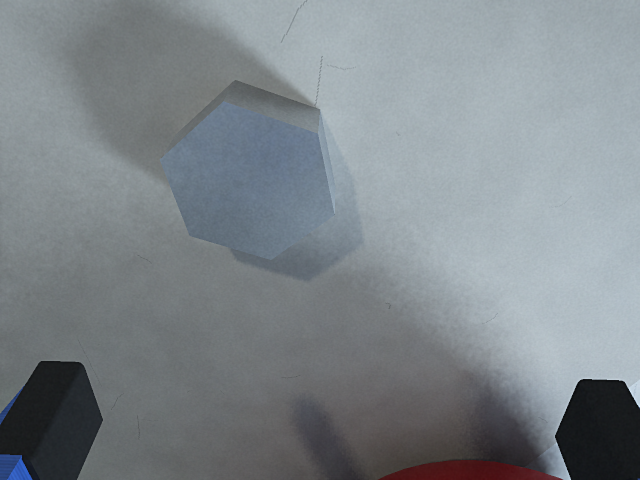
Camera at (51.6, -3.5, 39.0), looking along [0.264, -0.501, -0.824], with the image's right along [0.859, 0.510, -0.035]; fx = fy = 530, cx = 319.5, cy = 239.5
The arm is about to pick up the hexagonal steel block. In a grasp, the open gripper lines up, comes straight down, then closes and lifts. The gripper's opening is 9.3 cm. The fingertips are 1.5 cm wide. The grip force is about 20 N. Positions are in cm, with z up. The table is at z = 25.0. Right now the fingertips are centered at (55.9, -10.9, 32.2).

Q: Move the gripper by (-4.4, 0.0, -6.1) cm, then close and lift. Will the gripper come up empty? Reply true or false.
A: false

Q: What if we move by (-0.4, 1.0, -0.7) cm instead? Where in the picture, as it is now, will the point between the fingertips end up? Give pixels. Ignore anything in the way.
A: (337, 337)

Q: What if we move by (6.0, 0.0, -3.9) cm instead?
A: (507, 364)

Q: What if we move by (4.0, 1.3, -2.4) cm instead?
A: (499, 349)
